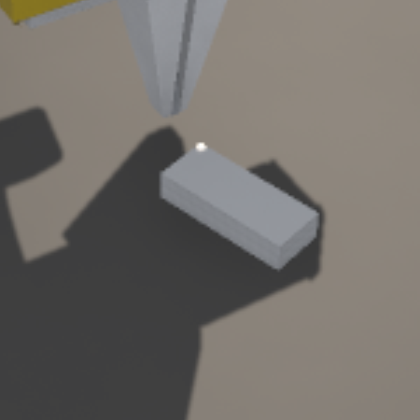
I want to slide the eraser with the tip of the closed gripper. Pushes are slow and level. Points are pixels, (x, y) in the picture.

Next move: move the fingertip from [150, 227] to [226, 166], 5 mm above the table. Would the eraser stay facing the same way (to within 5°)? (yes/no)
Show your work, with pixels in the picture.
In the picture, it goes mostly right.
The center of mass is at [238, 204].
The push's line passes above the center of mass.
Pushing right, above the center of mass, turns it clockwise.
Answer: no
